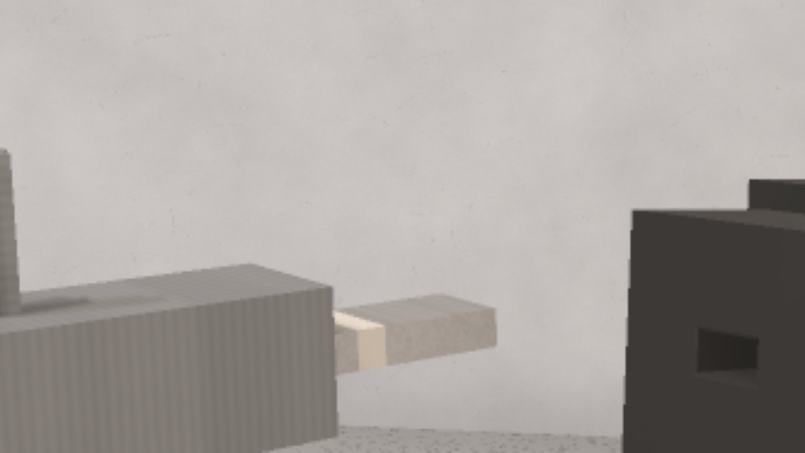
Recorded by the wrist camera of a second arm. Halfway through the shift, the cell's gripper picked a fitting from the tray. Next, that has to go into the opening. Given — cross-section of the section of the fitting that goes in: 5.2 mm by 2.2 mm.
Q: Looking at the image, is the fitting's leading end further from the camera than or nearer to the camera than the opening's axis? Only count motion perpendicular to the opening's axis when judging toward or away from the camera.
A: nearer
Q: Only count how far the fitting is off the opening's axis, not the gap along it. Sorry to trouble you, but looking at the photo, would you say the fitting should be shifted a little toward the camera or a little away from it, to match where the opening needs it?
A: away
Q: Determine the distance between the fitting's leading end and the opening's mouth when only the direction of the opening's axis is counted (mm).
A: 18.4
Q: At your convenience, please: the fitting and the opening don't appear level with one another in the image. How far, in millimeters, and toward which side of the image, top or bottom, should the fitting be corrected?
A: Toward the bottom, 3.0 mm
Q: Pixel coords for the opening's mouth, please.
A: [724, 356]
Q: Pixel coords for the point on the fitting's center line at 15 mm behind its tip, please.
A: [206, 362]
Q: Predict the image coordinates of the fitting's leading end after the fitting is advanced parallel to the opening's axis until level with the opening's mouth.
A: [731, 307]
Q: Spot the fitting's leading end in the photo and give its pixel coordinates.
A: [470, 319]
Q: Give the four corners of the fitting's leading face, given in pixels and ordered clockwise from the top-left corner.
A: [443, 293], [497, 307], [498, 346], [444, 330]
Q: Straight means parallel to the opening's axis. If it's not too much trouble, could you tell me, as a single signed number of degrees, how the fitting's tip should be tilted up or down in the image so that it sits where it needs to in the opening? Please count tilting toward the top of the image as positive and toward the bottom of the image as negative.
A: -6°
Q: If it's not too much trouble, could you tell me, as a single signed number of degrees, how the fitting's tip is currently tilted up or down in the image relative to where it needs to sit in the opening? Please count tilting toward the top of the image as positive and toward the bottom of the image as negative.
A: +6°
